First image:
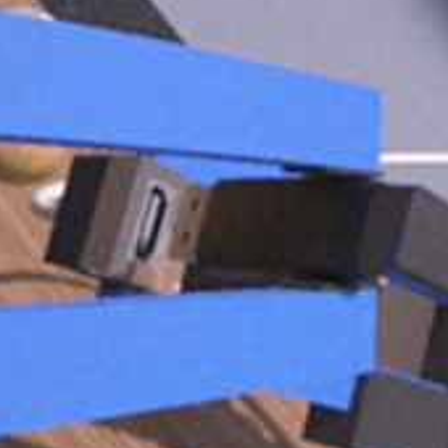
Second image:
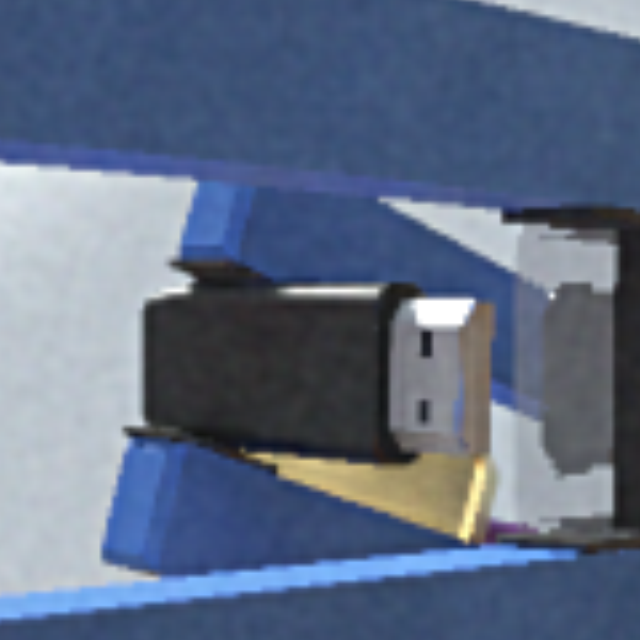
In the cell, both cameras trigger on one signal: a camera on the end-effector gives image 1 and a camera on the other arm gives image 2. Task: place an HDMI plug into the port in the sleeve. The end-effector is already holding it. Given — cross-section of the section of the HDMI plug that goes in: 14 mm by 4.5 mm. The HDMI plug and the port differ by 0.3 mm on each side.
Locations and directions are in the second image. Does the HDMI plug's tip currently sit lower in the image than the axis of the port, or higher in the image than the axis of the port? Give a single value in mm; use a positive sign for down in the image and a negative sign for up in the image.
0.1
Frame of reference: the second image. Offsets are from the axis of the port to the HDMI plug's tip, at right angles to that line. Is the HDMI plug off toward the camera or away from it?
away
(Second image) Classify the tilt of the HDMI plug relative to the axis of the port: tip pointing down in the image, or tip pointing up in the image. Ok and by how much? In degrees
Down, 2°
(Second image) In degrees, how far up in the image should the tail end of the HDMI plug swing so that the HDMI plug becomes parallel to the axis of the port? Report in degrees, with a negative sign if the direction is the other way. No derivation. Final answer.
-2
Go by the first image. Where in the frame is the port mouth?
[151, 223]
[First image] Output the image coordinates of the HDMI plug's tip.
[183, 224]
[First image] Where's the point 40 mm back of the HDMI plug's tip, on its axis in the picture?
[352, 229]
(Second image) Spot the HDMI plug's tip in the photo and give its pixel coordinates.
[476, 379]
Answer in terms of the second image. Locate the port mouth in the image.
[566, 378]
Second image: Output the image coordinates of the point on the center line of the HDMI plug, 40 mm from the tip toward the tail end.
[196, 363]
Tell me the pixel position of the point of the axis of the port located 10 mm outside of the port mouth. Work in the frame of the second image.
[477, 378]
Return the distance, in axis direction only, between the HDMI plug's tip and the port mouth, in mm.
11.9 mm
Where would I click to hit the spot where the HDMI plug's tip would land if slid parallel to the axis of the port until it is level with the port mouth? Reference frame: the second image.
[582, 380]
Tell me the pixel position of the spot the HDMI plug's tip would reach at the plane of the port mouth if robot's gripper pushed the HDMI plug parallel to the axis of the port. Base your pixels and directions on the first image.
[143, 221]
